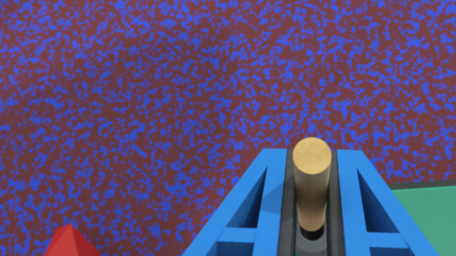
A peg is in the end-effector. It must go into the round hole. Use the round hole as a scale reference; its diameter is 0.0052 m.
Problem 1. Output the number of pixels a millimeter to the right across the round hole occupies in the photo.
4.8
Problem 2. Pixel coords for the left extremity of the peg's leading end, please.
[298, 218]
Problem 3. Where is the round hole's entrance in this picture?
[312, 228]
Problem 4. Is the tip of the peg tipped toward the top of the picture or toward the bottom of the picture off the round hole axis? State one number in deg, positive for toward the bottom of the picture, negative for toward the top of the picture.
2
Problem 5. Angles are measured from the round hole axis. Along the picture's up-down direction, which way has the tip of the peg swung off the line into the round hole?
Downward
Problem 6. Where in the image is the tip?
[311, 218]
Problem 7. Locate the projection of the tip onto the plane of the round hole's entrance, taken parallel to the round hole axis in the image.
[312, 228]
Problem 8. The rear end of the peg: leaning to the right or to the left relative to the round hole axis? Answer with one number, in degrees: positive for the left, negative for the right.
-1
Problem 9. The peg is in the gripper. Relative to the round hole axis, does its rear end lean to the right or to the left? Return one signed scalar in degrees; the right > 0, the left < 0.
1
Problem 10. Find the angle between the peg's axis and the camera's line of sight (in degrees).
12
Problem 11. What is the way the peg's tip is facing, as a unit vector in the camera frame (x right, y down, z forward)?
[0.09, 0.43, 0.90]
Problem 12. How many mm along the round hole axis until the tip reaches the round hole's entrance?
Hard to tell from nearly end-on: roughly 10 to 22 mm. A look from the side would settle it.
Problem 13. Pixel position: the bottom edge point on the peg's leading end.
[311, 231]
